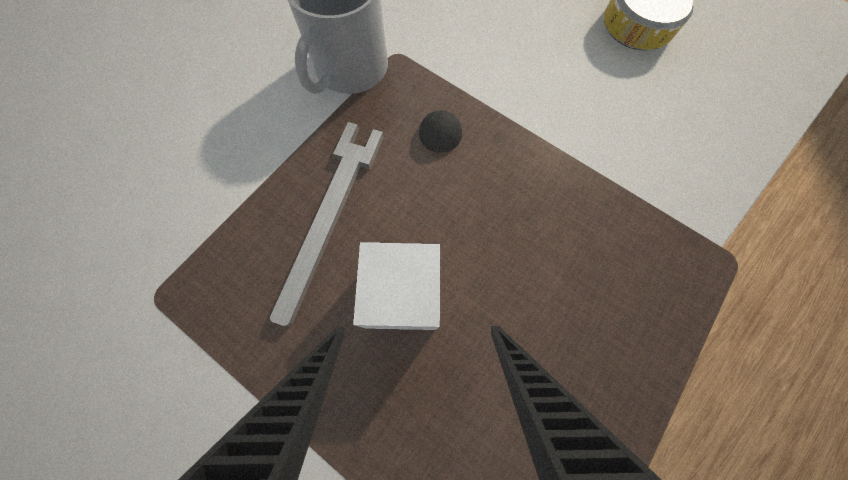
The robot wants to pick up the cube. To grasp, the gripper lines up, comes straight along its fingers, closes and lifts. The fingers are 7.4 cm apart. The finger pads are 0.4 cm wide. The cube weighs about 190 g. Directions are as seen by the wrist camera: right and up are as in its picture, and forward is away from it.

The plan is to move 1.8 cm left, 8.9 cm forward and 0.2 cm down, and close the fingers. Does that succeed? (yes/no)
yes

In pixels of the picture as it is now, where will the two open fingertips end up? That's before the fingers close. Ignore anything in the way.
[349, 302] and [444, 301]

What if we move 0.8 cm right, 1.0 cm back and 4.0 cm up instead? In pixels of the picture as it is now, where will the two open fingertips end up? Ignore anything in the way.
[356, 251] and [512, 251]

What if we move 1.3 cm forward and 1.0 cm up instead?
[350, 306] and [486, 305]

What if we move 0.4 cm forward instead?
[347, 328] and [490, 327]

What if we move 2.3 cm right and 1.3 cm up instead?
[390, 304] and [536, 303]

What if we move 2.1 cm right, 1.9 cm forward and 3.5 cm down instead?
[390, 383] and [521, 382]

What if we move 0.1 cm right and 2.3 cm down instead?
[346, 377] and [492, 375]

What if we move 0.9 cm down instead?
[344, 348] and [490, 346]

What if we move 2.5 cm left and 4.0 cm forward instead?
[319, 313] and [438, 312]
